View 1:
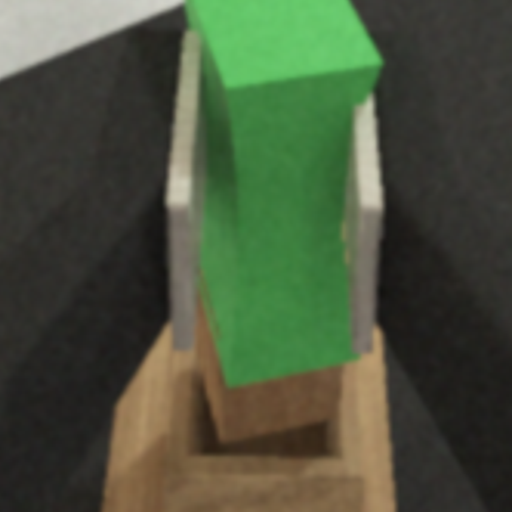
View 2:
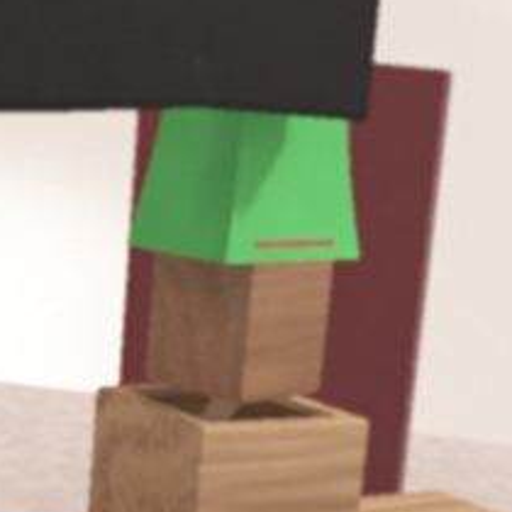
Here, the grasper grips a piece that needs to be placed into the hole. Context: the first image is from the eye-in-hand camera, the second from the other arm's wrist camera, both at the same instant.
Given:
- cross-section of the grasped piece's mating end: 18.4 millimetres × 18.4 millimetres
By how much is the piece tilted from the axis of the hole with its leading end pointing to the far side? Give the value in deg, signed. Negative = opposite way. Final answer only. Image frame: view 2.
0

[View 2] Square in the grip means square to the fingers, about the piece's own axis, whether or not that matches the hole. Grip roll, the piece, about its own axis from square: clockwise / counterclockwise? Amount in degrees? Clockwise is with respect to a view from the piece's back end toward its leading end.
Counterclockwise, 16°

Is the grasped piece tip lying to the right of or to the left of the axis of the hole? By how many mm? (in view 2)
0.0 mm

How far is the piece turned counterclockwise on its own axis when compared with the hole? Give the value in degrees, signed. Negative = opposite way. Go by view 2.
16
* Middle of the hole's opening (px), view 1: x=265, y=393
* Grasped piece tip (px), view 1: x=265, y=382
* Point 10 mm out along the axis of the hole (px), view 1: x=265, y=348
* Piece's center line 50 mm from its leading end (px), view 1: x=268, y=131
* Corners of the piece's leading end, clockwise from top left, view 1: x=197, y=349, x=303, y=328, x=336, y=417, x=222, y=442
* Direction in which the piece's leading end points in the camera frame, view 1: [0.00, 0.86, 0.51]
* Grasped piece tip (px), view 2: x=232, y=387
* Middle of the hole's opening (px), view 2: x=231, y=402
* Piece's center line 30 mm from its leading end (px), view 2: x=251, y=183
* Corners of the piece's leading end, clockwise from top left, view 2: x=149, y=381, x=225, y=371, x=314, y=393, x=240, y=404
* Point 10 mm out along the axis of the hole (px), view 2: x=237, y=336
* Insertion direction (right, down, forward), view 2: [-0.10, 0.96, 0.26]
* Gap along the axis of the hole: 2.3 mm
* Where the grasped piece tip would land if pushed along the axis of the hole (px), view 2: x=231, y=402
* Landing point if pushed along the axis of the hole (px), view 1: x=265, y=393
